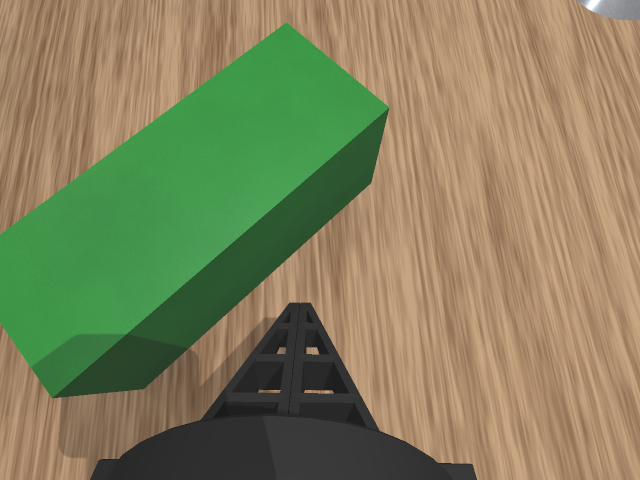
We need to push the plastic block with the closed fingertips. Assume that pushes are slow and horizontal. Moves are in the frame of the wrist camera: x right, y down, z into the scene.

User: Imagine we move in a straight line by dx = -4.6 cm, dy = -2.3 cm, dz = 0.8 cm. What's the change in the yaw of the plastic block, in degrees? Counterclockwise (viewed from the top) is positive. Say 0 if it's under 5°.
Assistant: -17

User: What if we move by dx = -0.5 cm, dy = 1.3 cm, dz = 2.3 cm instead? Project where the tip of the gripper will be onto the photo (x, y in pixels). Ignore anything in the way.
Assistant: (291, 326)

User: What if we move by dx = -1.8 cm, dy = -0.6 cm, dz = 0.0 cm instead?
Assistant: (252, 290)

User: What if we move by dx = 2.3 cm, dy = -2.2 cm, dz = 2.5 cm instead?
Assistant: (355, 247)

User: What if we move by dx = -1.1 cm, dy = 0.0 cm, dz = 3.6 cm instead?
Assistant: (279, 293)

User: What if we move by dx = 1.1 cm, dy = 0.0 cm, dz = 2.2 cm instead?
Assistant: (328, 298)
